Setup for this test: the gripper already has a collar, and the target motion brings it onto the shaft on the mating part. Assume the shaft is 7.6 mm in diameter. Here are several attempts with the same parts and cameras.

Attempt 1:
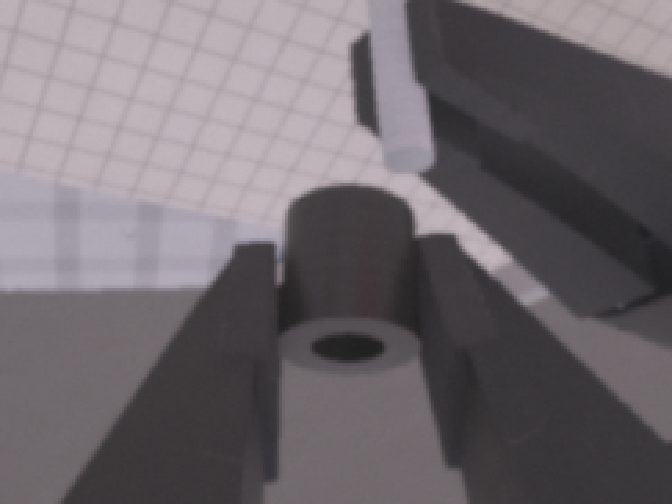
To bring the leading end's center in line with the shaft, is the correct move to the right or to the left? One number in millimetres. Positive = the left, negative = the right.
-9.3

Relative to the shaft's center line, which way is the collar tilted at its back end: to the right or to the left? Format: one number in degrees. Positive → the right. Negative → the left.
-4
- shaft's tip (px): (408, 160)
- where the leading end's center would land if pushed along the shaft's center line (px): (346, 165)

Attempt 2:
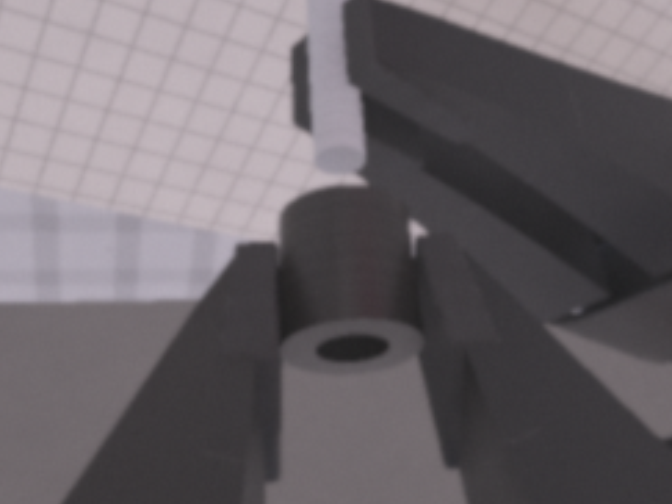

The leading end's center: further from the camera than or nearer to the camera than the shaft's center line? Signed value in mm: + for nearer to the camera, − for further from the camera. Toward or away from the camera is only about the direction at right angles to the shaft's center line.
0.0

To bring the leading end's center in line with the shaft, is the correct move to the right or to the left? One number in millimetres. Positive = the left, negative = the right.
0.0

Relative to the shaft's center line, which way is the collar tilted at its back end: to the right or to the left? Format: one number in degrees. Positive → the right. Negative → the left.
0
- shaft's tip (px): (339, 160)
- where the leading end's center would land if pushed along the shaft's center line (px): (339, 160)

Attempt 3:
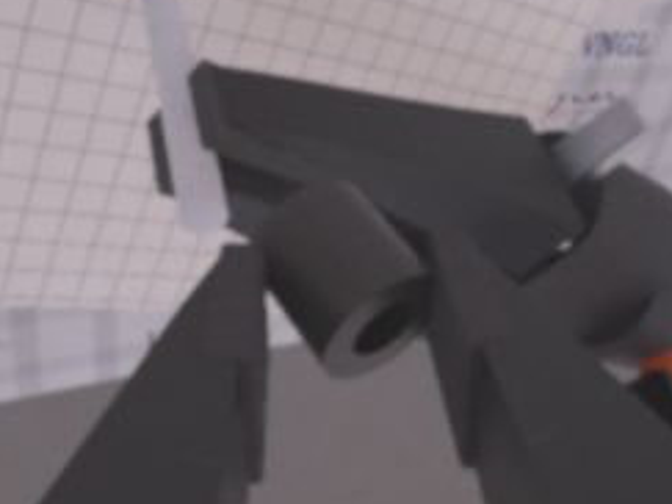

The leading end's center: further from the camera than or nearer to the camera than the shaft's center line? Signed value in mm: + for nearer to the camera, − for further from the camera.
11.7

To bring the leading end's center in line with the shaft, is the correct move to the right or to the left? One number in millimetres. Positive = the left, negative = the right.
14.4

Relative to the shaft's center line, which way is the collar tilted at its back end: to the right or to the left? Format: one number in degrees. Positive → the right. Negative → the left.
18
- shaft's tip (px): (204, 219)
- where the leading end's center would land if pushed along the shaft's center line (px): (284, 154)

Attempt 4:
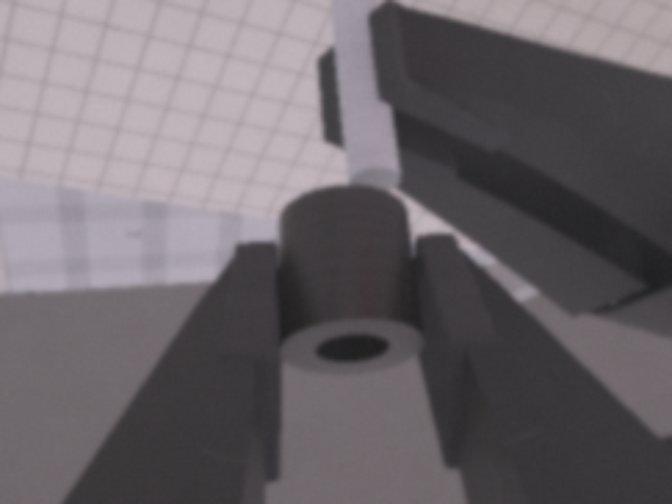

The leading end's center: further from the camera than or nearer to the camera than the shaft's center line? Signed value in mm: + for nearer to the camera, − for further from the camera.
0.3

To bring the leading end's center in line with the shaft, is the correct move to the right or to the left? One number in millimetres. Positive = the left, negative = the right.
-5.0

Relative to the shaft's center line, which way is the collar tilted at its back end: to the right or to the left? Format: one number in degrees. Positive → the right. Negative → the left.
-1
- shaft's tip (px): (374, 181)
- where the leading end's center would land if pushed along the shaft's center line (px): (340, 183)

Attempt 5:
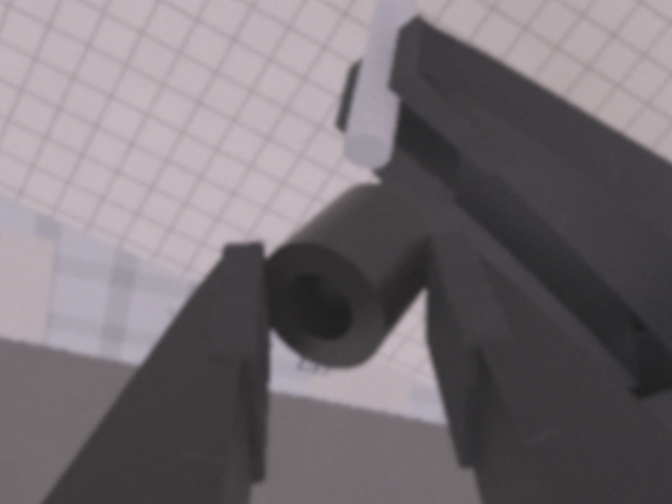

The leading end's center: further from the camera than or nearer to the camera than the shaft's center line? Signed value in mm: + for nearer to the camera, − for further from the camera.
-2.3

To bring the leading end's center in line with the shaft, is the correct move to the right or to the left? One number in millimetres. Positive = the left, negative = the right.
4.9

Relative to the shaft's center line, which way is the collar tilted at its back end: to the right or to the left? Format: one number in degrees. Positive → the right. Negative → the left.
-21
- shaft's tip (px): (366, 151)
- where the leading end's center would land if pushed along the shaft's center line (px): (394, 167)

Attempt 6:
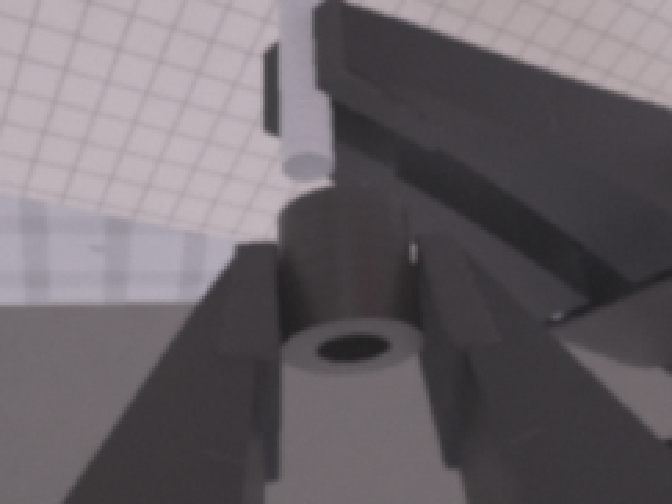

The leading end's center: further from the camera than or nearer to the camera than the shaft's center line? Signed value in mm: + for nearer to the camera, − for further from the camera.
-0.2

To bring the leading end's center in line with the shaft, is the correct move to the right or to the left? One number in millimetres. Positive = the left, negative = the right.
4.6

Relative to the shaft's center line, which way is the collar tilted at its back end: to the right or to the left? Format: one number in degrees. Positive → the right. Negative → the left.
1
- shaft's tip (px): (307, 167)
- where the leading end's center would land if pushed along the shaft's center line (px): (338, 167)

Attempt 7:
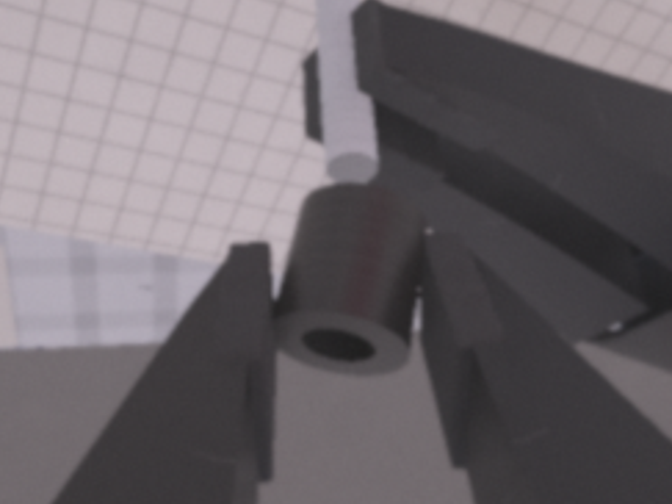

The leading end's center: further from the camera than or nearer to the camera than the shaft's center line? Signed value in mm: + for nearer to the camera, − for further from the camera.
-2.9

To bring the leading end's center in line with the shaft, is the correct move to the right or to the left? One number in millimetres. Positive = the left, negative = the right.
1.1

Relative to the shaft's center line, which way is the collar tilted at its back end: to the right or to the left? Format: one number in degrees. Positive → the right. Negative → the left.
-14
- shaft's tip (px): (351, 168)
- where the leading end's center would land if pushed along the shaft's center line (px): (360, 180)

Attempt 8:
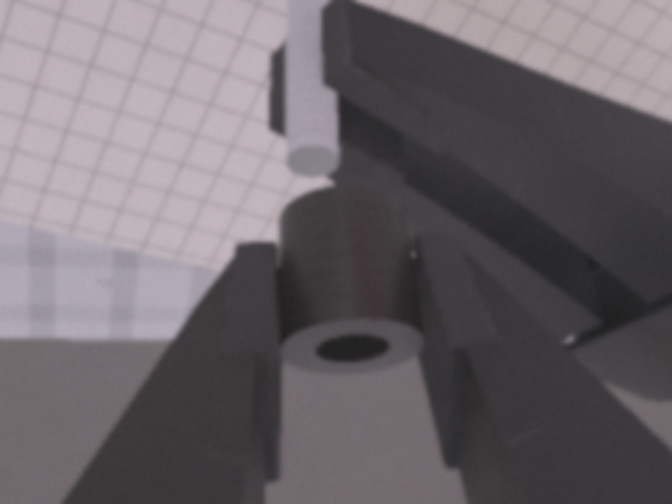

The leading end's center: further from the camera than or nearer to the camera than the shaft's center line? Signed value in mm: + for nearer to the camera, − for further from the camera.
-3.2

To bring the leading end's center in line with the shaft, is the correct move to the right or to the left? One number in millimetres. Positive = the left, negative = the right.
4.2

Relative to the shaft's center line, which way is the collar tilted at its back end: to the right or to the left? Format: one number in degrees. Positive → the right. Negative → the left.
1
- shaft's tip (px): (312, 161)
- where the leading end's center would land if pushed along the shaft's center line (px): (341, 174)
